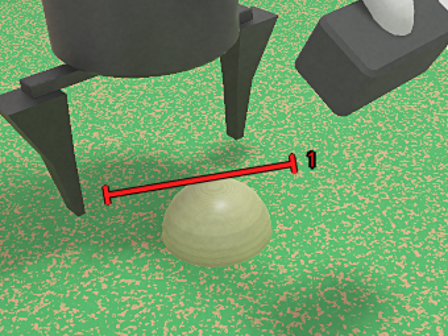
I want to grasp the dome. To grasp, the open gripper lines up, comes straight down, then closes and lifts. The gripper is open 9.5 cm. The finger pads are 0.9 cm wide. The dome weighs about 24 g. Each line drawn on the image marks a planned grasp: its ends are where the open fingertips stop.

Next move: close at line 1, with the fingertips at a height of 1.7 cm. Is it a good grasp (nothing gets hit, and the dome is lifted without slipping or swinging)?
No.
